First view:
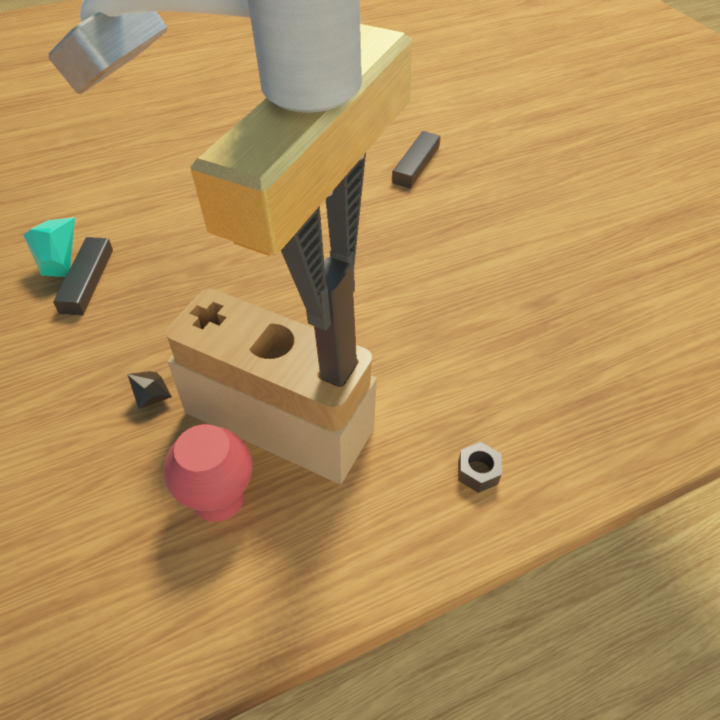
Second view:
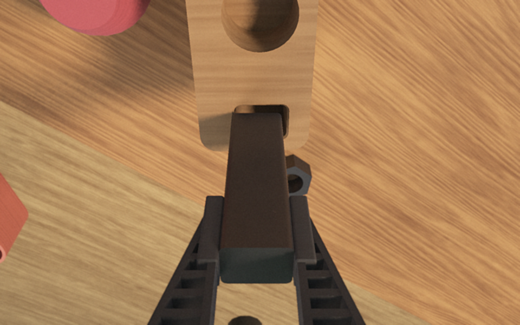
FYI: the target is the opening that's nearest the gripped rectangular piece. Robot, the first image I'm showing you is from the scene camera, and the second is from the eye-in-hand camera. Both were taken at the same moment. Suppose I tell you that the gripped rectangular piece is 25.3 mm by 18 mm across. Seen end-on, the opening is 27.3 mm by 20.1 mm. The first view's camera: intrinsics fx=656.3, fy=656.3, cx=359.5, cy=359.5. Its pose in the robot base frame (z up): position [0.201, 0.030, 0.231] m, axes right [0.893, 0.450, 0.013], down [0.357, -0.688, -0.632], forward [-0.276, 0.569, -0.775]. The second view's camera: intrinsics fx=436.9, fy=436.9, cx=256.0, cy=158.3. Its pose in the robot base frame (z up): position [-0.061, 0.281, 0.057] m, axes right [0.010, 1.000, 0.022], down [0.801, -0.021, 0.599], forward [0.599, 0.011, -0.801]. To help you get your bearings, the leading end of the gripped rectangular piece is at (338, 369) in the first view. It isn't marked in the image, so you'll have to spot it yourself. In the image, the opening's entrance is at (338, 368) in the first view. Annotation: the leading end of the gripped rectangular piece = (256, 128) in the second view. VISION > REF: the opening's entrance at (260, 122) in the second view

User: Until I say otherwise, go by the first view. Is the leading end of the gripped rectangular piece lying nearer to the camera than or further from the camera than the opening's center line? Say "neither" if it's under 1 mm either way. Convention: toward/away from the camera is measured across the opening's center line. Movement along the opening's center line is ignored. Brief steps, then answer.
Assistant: The first view: tip at (338, 369), opening at (338, 368)
The second view: tip at (256, 128), opening at (260, 122)
Let g be the gap along the axis, d the offset away from the first view's camera, and s the offset to the right in the first view
s ≈ 0.5 mm
In the first view it looks -0.8 mm out along the axis: 0.62 g + 0.78 d = -0.8
In the second view it looks 2.6 mm out along the axis: 0.53 g - 0.38 d + 0.76 s = 2.6
Solving: g = 2.2 mm, d = -2.8 mm
Final answer: nearer
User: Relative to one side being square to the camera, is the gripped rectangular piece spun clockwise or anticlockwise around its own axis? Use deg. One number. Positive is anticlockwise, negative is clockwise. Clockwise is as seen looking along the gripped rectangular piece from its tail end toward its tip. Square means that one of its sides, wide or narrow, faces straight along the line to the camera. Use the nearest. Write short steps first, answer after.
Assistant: Across its tip, its midline runs from (327, 365) to (350, 373)
Square to the camera, that would run from (326, 370) to (351, 368)
So it's rolled about 33° clockwise
Final answer: -33
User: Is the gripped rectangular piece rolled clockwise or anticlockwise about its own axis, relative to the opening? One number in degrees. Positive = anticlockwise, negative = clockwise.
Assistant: -1
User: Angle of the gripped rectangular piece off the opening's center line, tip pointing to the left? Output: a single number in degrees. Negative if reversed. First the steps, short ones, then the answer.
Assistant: Tip at (338, 369)
50 mm back along its center line: (334, 321)
If it were straight, that would be at (337, 321)
The difference has a component of 3.3 px to the left
At about 1.54 px/mm, that's 3.3 / 1.54 = 2.1 mm
Its tail end leans asin(2.1 / 50) = 2° that way, so its tip points to the right
Final answer: -2
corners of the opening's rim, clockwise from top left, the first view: (334, 350), (359, 360), (341, 387), (316, 376)
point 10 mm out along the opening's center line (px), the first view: (337, 359)
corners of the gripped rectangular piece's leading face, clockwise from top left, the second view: (231, 112), (281, 112), (280, 142), (232, 142)
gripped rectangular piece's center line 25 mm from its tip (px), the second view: (256, 155)
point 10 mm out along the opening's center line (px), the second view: (261, 133)
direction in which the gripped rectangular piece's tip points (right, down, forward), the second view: [0.00, -0.57, 0.82]
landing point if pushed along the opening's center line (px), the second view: (256, 125)
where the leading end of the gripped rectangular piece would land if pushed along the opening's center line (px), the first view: (338, 371)
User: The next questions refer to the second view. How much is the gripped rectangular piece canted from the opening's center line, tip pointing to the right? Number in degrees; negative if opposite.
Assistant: +1
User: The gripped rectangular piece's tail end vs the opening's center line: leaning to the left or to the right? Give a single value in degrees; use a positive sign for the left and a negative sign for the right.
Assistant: +1
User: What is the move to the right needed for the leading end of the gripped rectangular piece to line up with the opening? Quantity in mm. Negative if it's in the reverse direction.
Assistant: +2.3
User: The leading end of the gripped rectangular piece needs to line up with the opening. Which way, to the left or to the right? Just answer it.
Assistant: right
